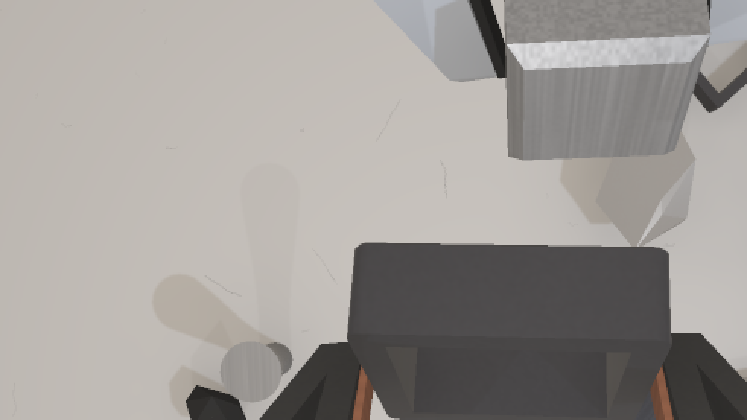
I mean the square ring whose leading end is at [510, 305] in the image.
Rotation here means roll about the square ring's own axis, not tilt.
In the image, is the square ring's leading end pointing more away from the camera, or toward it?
Away
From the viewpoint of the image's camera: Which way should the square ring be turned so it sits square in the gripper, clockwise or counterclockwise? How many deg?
0 degrees
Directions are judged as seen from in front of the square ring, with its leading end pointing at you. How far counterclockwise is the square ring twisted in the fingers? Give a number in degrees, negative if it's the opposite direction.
0
